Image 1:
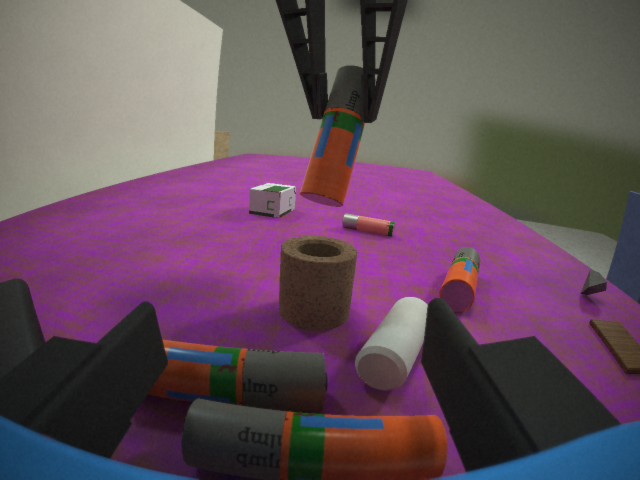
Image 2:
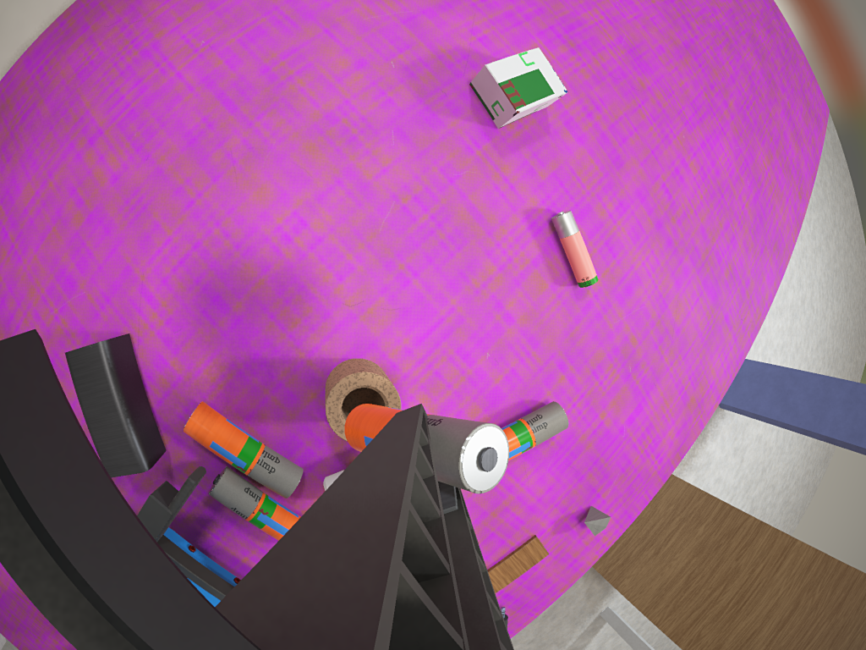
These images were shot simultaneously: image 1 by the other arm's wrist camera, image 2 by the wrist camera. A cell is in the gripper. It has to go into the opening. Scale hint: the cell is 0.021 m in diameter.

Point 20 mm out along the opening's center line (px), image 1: (322, 207)
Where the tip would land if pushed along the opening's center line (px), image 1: (317, 248)
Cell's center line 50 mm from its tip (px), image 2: (441, 448)
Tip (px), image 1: (321, 200)
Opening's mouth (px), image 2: (363, 409)

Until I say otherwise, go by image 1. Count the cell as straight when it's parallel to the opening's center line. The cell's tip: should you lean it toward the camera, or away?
away

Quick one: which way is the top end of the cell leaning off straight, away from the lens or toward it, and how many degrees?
Away from the lens, 23°
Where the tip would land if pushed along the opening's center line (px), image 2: (360, 410)
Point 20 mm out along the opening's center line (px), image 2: (368, 423)

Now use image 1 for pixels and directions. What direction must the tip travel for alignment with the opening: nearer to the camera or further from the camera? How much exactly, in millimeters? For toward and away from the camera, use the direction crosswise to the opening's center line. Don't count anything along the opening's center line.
Further, 1.3 mm

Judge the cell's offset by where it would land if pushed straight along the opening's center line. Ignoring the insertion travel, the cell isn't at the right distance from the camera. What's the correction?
Move it farther from the camera.

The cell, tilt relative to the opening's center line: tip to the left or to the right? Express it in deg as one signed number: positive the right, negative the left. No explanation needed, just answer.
-11

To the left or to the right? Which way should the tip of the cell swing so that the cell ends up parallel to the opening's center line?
Right
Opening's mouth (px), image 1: (319, 247)
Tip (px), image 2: (366, 427)
